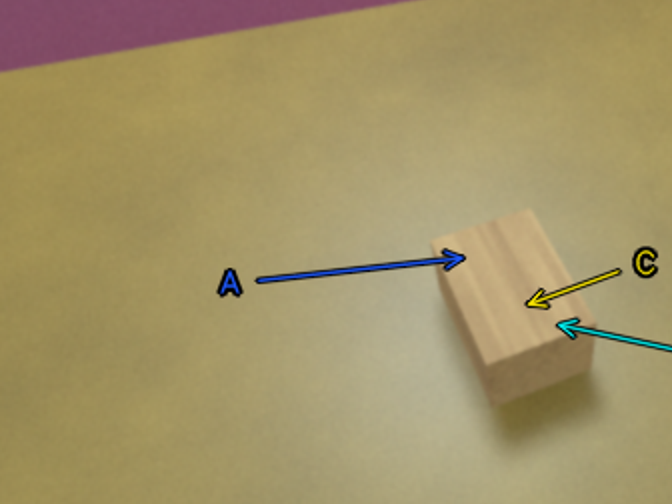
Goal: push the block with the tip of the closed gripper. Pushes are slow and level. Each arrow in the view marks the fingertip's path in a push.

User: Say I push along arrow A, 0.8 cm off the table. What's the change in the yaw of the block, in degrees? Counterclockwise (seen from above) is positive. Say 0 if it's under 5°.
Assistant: -28
